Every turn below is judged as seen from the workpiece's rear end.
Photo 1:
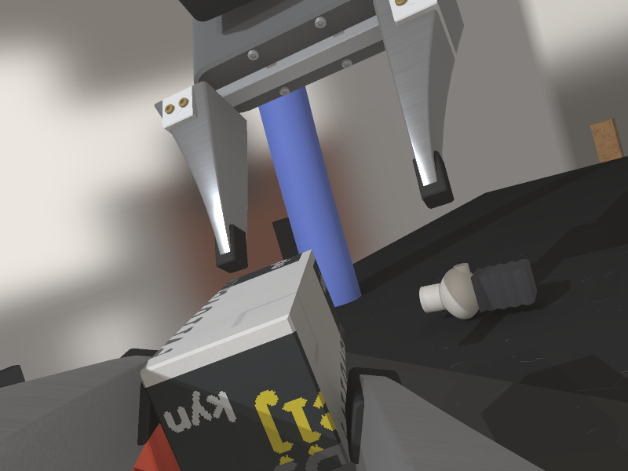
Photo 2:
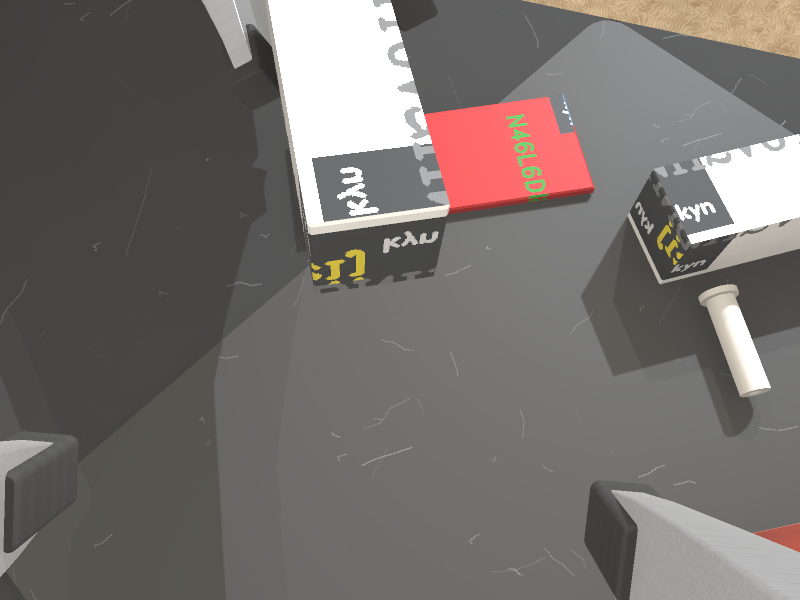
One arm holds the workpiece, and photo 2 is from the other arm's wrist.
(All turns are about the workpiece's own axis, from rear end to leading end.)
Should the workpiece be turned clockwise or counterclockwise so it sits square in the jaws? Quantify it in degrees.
26 deg clockwise
